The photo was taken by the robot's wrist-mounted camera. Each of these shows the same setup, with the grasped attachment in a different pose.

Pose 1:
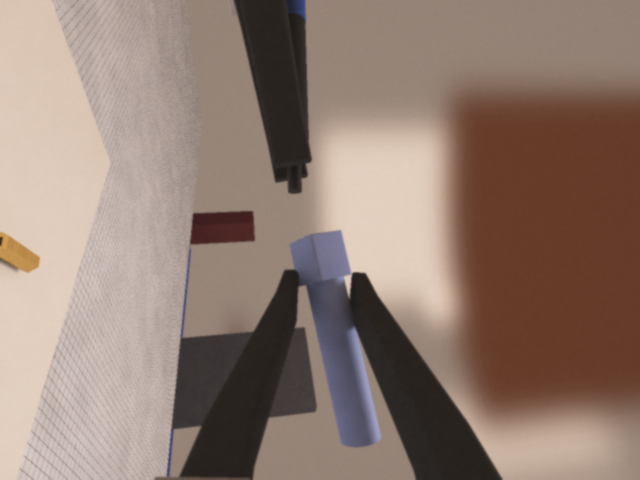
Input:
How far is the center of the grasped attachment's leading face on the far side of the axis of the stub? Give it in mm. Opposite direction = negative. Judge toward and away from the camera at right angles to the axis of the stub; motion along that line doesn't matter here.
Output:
-1
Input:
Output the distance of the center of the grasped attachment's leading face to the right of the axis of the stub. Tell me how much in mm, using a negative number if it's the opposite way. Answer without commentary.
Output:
7
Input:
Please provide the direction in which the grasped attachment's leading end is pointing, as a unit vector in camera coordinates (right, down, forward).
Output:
[-0.22, -0.97, 0.11]
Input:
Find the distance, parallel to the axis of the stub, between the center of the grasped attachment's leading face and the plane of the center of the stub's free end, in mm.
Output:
19 mm

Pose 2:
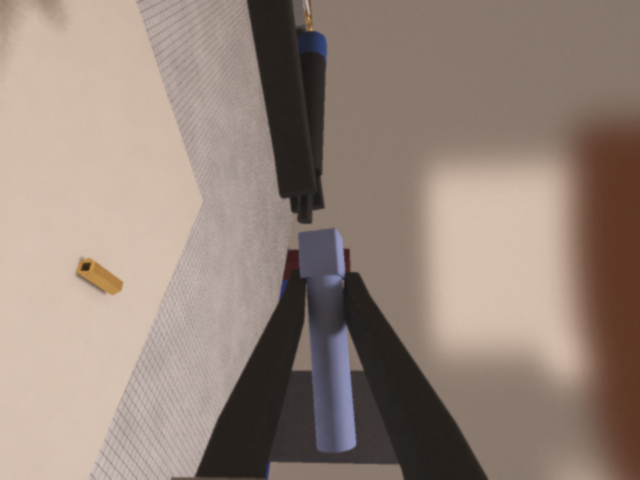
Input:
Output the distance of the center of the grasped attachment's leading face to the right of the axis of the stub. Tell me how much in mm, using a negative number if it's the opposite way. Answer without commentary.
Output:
7
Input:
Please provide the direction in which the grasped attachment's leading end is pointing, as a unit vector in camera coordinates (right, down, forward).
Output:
[-0.07, -0.97, 0.23]
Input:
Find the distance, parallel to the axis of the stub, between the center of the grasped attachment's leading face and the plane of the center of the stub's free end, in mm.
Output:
5 mm

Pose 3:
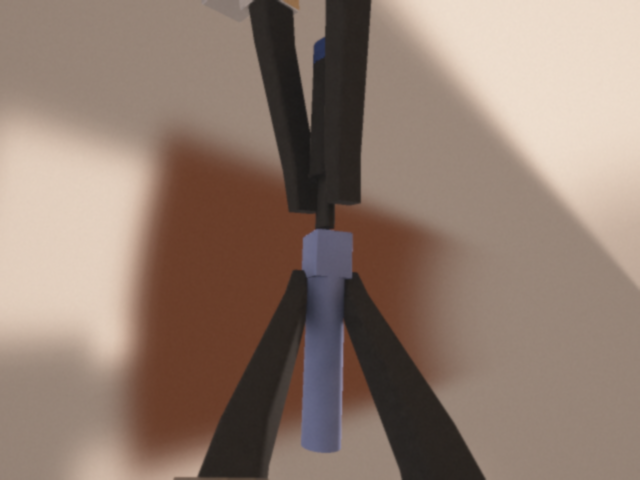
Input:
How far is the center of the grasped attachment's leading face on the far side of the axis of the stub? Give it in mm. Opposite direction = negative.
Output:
2
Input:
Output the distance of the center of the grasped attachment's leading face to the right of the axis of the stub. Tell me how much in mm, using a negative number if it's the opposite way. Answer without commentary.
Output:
1
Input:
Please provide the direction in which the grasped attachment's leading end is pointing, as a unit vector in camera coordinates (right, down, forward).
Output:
[0.03, -0.98, 0.21]
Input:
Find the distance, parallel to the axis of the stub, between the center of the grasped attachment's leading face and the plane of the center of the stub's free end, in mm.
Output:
2 mm

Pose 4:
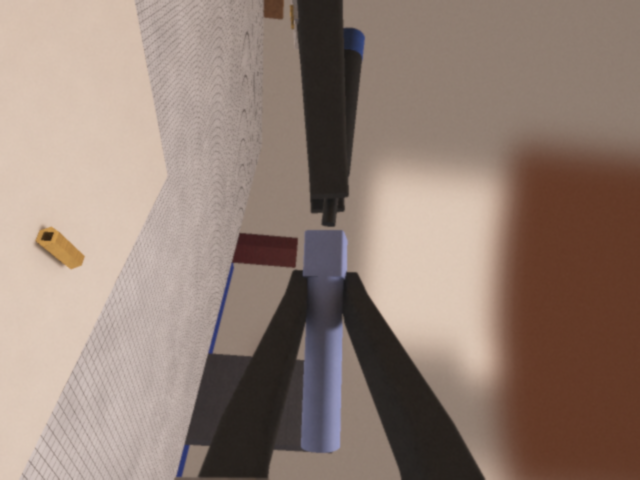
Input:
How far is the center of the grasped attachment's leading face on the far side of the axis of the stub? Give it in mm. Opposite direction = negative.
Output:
4
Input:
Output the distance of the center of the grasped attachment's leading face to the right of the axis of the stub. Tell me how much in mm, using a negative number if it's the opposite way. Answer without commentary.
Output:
0
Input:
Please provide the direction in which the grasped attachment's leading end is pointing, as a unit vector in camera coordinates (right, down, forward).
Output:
[0.03, -0.98, 0.21]
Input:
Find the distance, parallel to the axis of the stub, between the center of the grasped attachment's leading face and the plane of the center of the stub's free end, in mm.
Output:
4 mm

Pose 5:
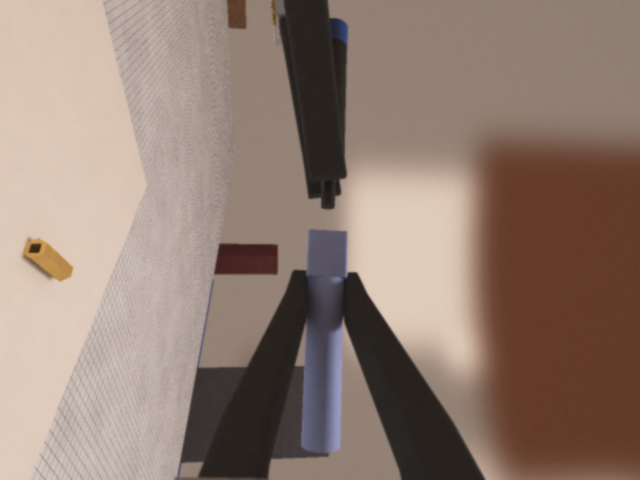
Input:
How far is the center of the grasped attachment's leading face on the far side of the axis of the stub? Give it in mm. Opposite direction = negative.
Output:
0
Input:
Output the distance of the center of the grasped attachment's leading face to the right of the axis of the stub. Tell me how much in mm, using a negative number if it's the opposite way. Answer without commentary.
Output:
0
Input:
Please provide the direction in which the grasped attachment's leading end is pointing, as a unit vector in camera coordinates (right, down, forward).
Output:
[0.03, -0.98, 0.21]
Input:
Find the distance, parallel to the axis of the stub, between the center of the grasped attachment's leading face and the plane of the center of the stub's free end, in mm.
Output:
12 mm

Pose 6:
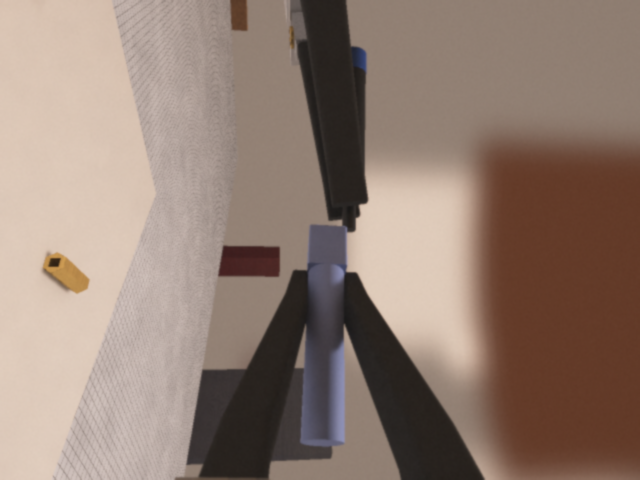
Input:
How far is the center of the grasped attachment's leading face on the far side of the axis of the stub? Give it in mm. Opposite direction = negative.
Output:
-1
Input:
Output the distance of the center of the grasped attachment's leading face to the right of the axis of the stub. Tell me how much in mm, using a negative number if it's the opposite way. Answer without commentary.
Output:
-9
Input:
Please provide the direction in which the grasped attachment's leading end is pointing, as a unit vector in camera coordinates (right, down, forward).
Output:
[0.03, -0.85, 0.53]
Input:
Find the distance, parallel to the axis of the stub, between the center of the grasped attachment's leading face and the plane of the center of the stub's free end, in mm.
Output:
3 mm

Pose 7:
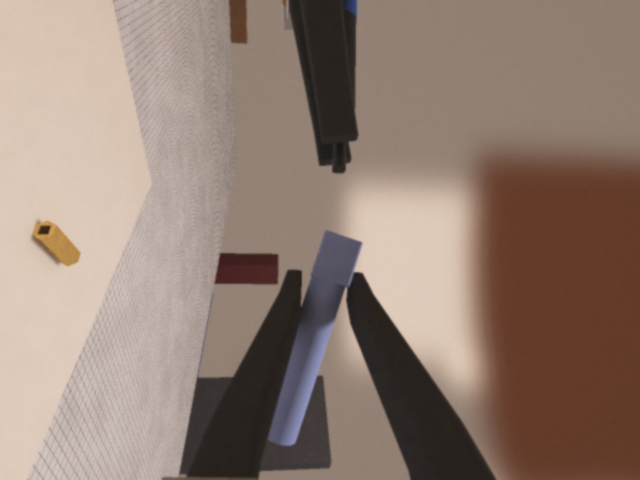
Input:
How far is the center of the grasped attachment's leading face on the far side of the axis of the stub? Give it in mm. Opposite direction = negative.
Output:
0
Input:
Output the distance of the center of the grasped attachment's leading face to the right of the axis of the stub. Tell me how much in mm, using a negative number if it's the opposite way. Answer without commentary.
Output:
2
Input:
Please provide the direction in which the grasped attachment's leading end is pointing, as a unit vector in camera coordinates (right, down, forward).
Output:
[0.32, -0.94, 0.11]
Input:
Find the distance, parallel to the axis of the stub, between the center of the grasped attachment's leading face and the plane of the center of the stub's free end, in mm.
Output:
30 mm

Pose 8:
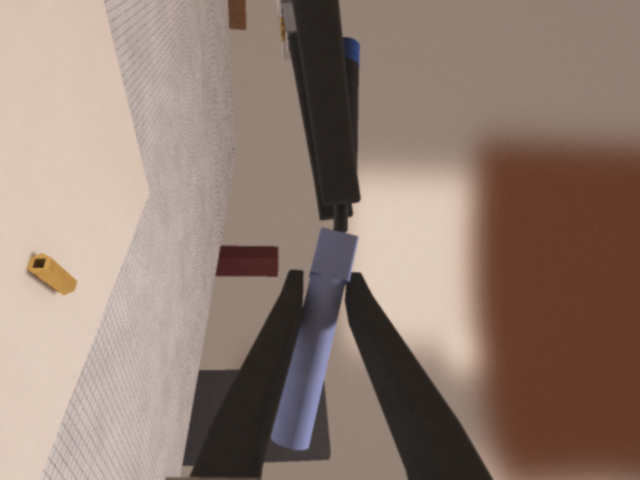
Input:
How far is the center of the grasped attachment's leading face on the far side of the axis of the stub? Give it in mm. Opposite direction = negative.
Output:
1
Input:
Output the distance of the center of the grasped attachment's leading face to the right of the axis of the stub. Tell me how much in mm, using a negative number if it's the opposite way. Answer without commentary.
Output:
-1
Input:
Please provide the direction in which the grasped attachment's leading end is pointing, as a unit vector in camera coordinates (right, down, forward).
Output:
[0.23, -0.95, 0.22]
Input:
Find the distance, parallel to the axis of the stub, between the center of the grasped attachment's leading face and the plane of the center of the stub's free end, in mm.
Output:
2 mm
